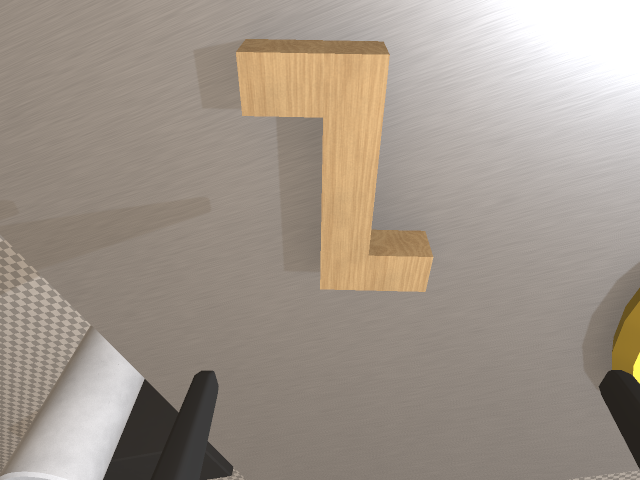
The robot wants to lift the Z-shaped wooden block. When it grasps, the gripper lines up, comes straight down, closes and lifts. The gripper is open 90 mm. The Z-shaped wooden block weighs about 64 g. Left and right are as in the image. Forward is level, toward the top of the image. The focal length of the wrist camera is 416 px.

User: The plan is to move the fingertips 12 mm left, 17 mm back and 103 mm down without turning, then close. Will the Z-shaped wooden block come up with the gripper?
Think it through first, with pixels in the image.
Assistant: Open fingertips: (245, 206) and (443, 203)
Their height above the table: 27 mm
Way in: clear.
Between the pads: nothing. They close 4 mm short of it.
Answer: No
